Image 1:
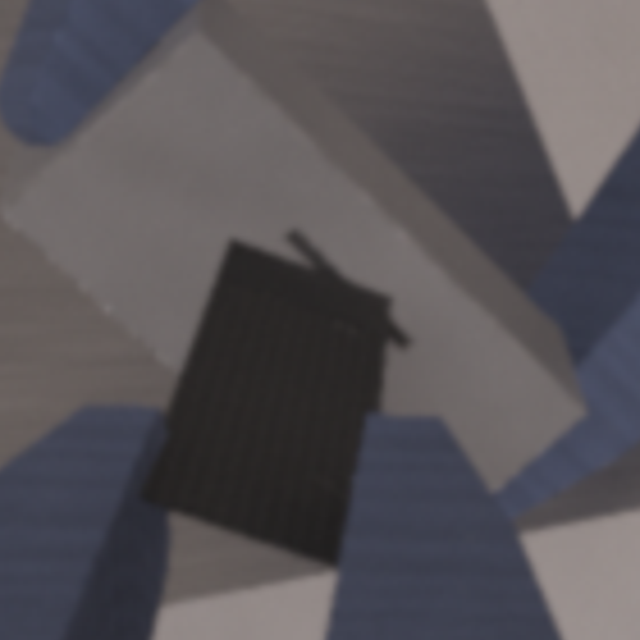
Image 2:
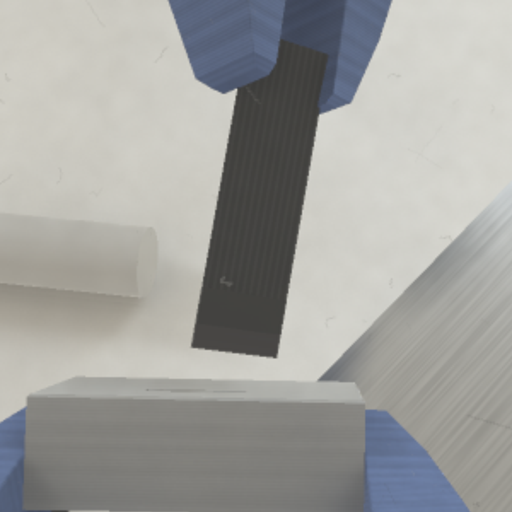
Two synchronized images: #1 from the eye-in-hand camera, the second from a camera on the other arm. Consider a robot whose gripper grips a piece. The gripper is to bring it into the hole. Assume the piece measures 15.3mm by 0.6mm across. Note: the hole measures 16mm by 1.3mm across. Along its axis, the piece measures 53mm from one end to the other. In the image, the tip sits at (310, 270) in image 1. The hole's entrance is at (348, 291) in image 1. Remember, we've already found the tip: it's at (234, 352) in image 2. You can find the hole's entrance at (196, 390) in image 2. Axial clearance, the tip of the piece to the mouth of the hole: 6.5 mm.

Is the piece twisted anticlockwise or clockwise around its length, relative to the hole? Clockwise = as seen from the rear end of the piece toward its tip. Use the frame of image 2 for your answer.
anticlockwise
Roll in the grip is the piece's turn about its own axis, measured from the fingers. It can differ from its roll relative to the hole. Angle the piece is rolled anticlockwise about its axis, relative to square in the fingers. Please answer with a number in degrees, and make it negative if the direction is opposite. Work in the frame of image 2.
-19.6
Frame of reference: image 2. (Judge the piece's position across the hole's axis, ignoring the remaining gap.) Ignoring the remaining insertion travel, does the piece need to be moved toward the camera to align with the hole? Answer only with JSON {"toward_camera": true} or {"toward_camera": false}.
{"toward_camera": false}
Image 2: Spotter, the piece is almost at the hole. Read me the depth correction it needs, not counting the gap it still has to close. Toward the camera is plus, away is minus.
-1.6 mm
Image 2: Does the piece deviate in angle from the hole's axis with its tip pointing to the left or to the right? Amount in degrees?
left, 8.6°
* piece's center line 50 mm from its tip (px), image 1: (254, 514)
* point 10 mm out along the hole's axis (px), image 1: (354, 340)
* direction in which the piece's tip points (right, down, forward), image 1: [-0.04, -0.17, 0.99]
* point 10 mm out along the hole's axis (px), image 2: (197, 330)
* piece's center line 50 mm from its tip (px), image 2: (286, 60)
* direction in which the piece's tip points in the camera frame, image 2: [-0.17, 0.98, -0.04]
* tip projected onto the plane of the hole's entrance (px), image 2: (233, 392)
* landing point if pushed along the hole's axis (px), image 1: (308, 240)
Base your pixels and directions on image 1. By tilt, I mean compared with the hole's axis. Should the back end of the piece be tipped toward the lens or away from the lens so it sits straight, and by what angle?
Away from the lens, 6.9°
